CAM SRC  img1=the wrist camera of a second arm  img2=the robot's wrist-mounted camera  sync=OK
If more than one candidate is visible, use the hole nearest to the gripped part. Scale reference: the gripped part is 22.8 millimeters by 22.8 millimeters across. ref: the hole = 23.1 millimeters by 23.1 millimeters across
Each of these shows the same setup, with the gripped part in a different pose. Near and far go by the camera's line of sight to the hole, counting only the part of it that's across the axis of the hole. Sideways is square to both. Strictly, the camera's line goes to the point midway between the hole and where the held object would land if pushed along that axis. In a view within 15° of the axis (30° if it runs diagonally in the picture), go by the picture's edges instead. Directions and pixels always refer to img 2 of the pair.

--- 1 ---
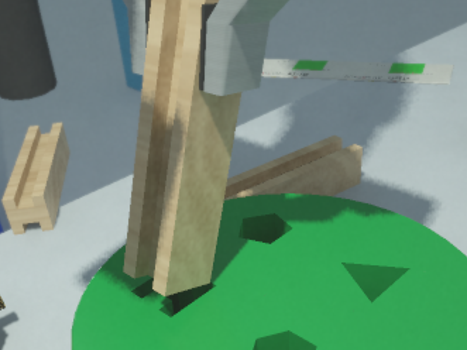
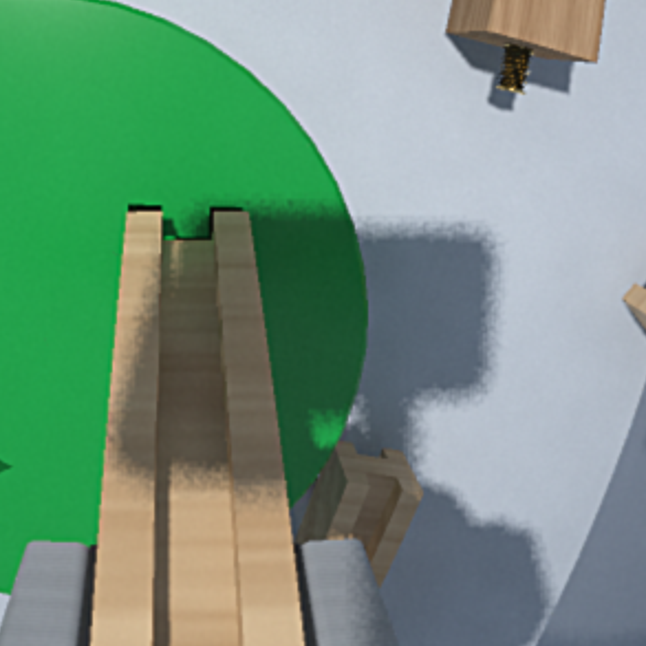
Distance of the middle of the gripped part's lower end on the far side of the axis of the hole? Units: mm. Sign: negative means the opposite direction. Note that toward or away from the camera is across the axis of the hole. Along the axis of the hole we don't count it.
-2
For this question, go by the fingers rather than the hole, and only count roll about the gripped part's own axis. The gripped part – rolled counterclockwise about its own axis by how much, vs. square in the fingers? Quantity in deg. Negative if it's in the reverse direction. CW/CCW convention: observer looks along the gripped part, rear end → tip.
0
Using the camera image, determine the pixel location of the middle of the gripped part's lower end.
(187, 260)
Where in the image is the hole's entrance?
(184, 260)
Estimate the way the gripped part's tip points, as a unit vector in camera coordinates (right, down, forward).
[-0.01, -0.61, 0.79]

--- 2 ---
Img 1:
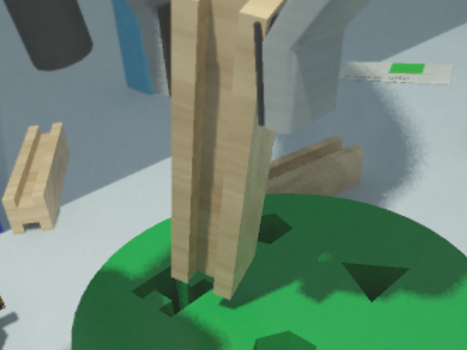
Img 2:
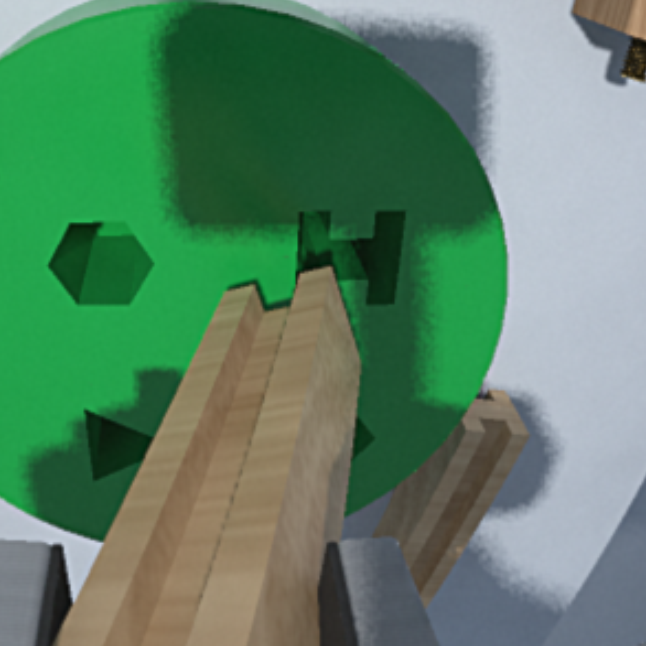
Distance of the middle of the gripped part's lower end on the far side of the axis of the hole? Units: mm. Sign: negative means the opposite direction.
5
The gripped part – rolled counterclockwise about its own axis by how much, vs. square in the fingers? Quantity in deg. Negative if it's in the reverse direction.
21
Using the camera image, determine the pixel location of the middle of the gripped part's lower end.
(293, 327)
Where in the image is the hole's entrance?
(349, 259)
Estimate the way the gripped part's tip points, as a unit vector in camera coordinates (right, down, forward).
[0.25, -0.41, 0.87]

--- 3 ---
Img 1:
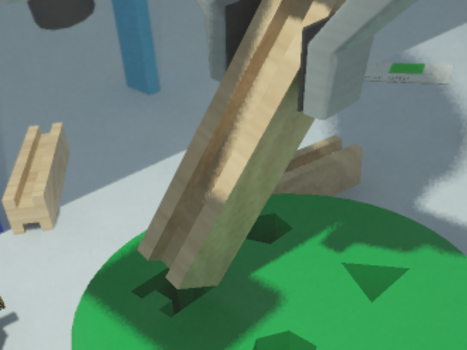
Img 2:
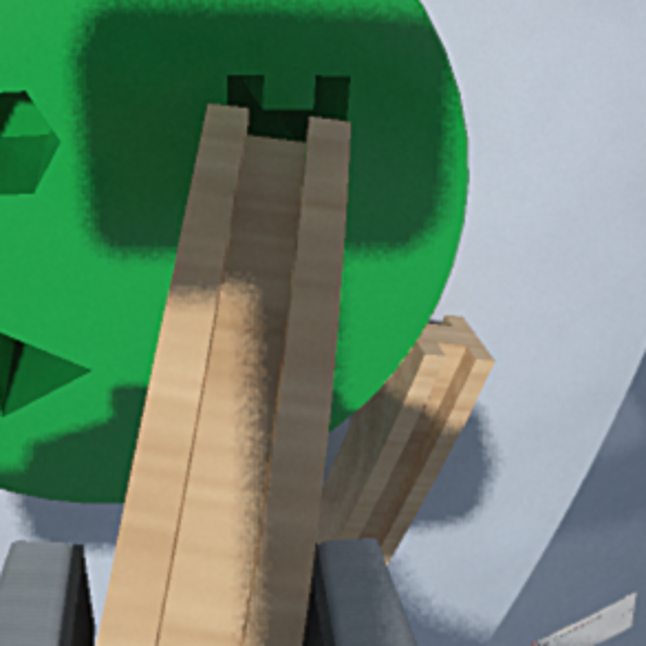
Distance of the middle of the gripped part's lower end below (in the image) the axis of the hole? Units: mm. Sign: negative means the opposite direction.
0
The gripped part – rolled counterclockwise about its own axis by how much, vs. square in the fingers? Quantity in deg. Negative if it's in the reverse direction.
1
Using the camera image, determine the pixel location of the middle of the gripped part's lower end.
(273, 157)
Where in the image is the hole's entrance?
(286, 135)
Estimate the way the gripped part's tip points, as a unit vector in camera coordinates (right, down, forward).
[0.17, -0.85, 0.49]

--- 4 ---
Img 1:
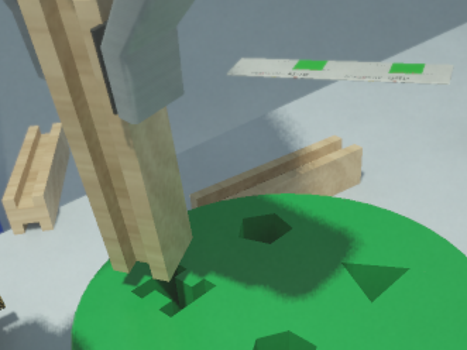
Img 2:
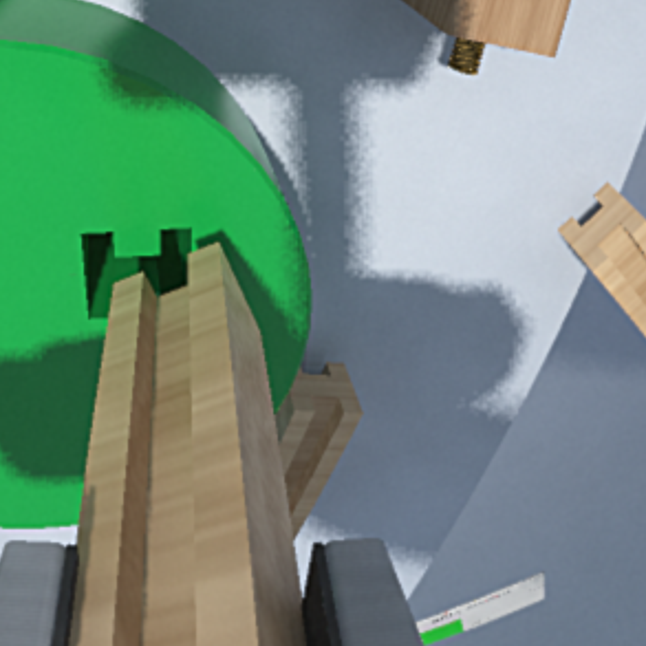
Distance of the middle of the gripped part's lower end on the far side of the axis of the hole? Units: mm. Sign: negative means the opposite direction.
2
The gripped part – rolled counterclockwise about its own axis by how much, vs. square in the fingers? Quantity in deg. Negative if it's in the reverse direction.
24
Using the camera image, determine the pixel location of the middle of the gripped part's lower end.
(188, 308)
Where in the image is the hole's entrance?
(137, 275)
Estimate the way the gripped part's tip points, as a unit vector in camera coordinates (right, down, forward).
[-0.01, -0.47, 0.88]
